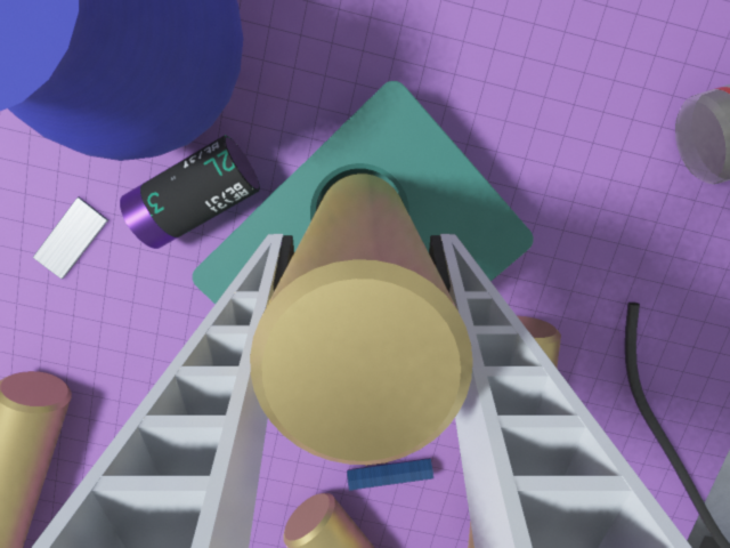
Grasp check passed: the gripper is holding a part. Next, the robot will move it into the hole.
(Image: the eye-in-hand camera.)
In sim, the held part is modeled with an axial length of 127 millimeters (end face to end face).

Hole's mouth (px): (359, 213)
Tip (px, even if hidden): (362, 215)
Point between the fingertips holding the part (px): (361, 258)
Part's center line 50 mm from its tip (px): (361, 246)
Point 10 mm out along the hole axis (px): (359, 218)

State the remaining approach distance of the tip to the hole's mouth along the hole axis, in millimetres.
Hard to tell when looking along the axis: probably 0 to 14 mm. A look from the side would settle it.
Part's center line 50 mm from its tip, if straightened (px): (362, 246)
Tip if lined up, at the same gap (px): (359, 218)
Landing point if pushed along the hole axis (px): (362, 211)

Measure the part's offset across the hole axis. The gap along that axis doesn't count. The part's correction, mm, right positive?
-0.9 mm

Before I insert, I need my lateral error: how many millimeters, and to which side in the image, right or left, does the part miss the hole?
0.9 mm, right

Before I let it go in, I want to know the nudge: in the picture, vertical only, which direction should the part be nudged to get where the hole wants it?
Down

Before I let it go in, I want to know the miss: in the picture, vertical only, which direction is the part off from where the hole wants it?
Up
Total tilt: 0°
